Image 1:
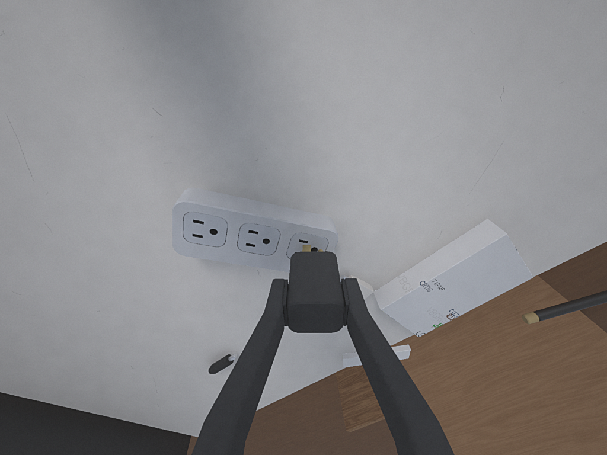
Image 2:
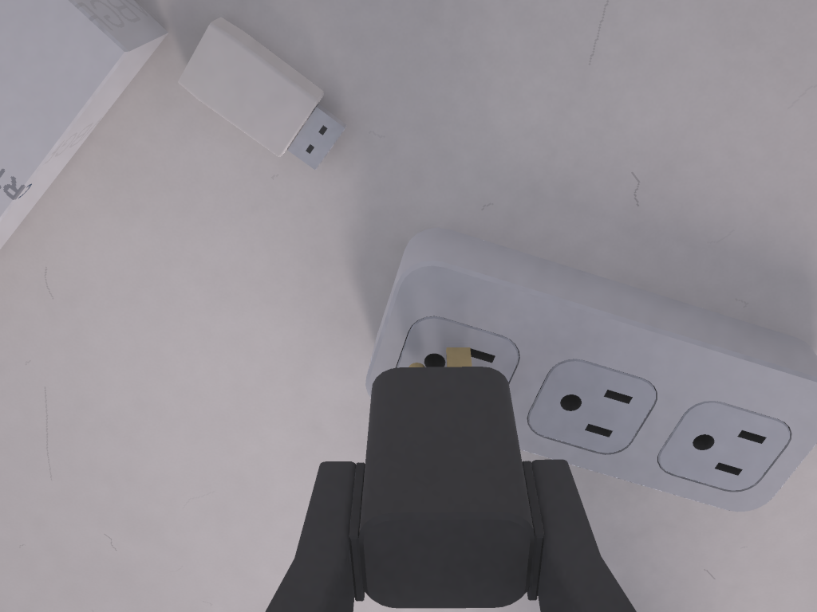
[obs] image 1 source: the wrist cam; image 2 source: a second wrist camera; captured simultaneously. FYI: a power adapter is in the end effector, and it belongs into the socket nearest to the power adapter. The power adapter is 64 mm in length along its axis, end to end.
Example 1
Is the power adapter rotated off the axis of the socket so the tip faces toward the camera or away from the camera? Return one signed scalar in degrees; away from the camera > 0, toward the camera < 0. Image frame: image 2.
-1
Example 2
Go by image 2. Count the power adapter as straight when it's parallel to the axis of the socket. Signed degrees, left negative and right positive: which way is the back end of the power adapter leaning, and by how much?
+5°
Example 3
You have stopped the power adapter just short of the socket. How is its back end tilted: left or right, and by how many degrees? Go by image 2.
Right, 5°
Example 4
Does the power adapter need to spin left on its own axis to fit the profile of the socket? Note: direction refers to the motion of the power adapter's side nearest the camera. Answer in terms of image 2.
no
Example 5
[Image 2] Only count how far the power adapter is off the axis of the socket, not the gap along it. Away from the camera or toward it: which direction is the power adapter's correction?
Away from the camera.
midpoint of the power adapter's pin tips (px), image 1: (313, 251)
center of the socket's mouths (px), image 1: (307, 248)
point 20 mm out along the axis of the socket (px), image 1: (309, 265)
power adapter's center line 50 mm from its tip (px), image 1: (314, 300)
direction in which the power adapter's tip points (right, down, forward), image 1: [0.01, -0.54, 0.84]
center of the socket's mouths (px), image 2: (455, 368)
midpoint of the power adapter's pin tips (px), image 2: (438, 368)
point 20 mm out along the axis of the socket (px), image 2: (451, 414)
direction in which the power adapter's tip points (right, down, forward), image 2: [0.01, -0.54, 0.84]
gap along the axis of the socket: 2.2 mm
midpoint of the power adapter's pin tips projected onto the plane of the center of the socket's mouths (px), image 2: (439, 363)
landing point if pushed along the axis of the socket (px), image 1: (312, 249)
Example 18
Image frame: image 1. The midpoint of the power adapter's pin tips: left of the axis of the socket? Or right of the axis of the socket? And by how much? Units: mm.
right, 4.2 mm
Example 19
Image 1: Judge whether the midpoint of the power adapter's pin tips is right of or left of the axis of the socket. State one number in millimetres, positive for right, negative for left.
4.2
